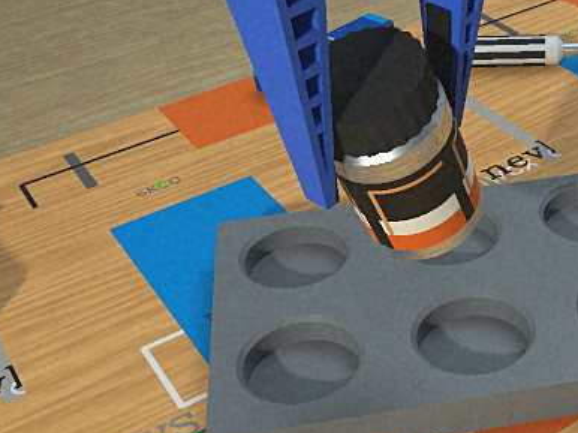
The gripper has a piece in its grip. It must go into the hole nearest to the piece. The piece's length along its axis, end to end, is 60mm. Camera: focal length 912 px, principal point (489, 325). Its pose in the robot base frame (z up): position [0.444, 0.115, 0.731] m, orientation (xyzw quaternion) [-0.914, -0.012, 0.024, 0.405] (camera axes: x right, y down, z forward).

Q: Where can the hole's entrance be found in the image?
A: (473, 330)
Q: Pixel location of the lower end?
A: (427, 214)
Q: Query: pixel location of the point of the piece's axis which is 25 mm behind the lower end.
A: (402, 162)
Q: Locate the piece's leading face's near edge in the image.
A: (433, 256)
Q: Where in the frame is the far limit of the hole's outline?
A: (469, 293)
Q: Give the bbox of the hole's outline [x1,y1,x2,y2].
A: [415, 293, 530, 371]
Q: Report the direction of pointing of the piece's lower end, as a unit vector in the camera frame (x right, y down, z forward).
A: [0.23, 0.51, 0.83]
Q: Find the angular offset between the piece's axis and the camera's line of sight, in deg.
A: 42
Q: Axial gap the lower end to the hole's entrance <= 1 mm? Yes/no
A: No
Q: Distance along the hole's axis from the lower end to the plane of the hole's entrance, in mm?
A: 56.9 mm
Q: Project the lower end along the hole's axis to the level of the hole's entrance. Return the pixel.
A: (440, 346)
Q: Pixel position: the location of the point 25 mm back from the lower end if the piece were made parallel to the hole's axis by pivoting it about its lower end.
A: (420, 144)
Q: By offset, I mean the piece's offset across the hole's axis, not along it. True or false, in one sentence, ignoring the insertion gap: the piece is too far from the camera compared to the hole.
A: False, it is not too far from the camera.
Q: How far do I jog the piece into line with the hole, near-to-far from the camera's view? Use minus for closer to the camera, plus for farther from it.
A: +6.8 mm
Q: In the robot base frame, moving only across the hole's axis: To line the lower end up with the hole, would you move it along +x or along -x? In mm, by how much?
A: 11.4 mm +x
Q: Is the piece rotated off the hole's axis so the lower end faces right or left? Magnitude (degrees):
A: 13 degrees right
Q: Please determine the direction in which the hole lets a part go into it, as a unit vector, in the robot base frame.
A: [0.00, 0.00, -1.00]
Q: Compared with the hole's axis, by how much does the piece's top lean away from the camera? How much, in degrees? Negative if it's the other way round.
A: -15
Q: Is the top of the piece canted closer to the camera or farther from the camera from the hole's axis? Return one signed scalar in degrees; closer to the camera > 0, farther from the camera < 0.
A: 15
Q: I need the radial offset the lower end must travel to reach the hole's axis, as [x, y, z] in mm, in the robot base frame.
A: [11.4, 8.3, 0.0]
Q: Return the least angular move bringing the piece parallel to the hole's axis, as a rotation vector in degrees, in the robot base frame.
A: [-16, 11, 0]
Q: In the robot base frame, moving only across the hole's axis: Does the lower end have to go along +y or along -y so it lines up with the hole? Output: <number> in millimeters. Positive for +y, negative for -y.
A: 8.3
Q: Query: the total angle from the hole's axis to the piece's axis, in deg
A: 20
